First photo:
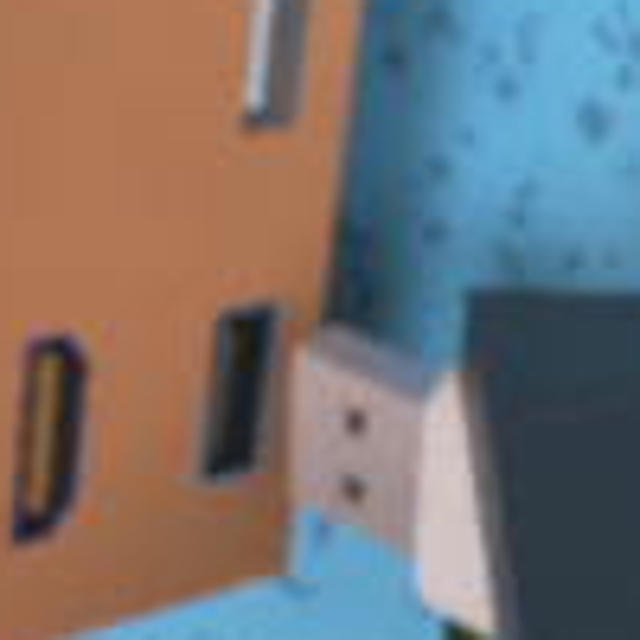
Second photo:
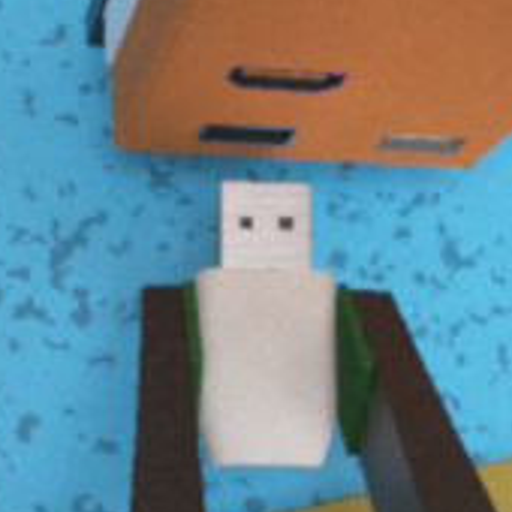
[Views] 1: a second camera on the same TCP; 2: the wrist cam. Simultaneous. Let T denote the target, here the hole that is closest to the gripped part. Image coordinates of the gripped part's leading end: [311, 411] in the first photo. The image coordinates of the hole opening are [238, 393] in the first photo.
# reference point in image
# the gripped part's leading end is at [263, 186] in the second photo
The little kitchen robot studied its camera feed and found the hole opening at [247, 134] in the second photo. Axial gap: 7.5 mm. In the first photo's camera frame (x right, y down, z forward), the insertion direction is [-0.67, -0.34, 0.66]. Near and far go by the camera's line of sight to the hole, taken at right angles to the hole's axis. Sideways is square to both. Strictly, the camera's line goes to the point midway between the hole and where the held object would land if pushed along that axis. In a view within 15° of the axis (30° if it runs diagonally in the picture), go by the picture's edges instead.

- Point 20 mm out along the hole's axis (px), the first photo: [438, 505]
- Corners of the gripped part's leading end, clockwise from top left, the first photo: [290, 346], [335, 321], [330, 472], [287, 499]
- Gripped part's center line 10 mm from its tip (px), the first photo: [426, 466]
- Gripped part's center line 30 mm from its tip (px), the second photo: [264, 410]
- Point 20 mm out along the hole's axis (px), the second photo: [257, 274]
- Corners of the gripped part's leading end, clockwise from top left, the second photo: [220, 180], [310, 182], [304, 191], [217, 189]
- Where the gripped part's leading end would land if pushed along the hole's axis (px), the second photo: [259, 135]
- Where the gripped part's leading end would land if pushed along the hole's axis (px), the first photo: [238, 371]

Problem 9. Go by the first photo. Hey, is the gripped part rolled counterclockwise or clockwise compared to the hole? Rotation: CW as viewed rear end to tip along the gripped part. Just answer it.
Counterclockwise

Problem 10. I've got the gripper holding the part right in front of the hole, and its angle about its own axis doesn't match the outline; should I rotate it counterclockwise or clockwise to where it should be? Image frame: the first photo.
Rotate it 10° clockwise.

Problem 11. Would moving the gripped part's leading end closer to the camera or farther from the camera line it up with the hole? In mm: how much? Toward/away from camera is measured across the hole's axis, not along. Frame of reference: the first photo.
Farther, 1.0 mm

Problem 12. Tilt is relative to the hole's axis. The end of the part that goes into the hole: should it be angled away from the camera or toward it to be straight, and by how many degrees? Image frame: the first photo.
Away from the camera, 7°

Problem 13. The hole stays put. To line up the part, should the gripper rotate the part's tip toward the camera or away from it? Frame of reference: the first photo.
Rotate the tip 7° away from the camera.

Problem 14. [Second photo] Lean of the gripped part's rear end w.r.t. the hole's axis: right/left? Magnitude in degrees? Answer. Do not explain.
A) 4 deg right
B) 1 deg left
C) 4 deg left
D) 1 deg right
C

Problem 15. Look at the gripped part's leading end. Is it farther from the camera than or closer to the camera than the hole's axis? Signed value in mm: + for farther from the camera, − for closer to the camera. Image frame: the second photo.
0.4
